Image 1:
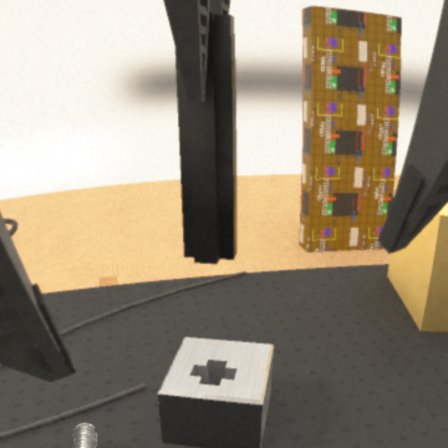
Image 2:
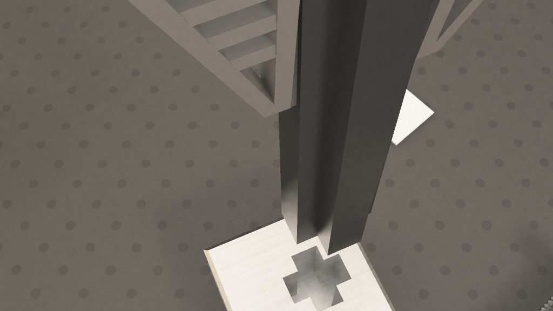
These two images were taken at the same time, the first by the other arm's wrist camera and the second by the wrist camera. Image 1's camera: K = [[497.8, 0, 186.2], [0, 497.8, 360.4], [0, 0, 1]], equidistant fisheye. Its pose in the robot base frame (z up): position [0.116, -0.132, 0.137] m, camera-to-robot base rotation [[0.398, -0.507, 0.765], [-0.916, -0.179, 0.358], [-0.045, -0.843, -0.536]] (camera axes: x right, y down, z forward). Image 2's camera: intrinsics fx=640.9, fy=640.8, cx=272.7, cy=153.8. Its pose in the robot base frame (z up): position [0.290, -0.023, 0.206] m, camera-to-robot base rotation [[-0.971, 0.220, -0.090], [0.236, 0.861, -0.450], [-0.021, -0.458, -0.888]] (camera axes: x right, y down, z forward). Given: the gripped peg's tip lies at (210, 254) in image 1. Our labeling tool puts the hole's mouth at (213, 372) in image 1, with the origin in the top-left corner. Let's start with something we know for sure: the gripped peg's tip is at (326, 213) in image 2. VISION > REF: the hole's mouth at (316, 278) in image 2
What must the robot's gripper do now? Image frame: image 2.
It's lined up and straight, so slide it straight in.
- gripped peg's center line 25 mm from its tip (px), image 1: (209, 185)
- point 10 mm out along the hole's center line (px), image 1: (213, 350)
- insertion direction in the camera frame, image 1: [0.04, 0.84, 0.54]
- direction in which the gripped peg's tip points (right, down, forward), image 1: [0.04, 0.84, 0.54]
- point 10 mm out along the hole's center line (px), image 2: (318, 267)
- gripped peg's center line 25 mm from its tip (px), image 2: (332, 160)
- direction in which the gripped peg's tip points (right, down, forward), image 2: [0.02, 0.46, 0.89]
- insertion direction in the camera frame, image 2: [0.02, 0.46, 0.89]
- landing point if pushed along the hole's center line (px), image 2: (317, 278)
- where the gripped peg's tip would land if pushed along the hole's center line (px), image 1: (213, 372)
